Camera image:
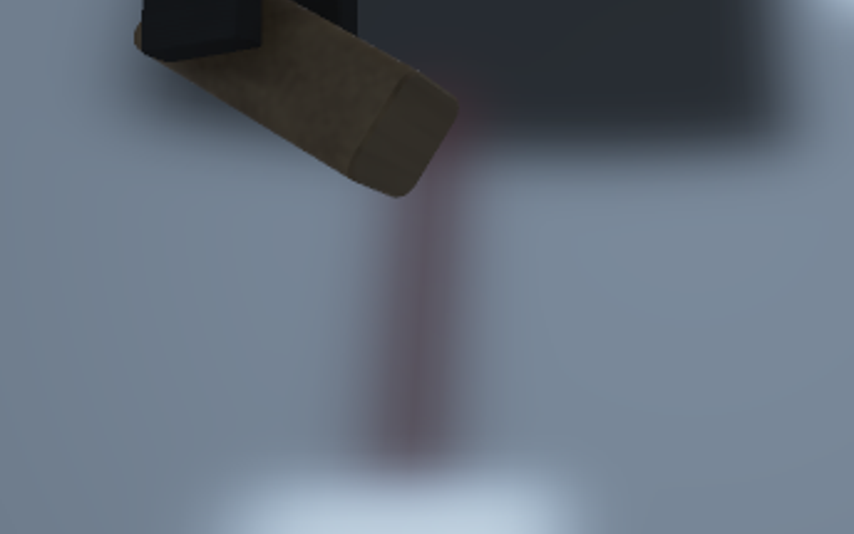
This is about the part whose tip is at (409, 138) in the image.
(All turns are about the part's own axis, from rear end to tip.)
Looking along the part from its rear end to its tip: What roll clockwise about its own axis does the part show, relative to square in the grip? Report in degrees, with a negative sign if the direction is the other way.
-5
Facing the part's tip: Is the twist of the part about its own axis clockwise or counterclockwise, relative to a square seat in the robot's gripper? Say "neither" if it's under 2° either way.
Clockwise
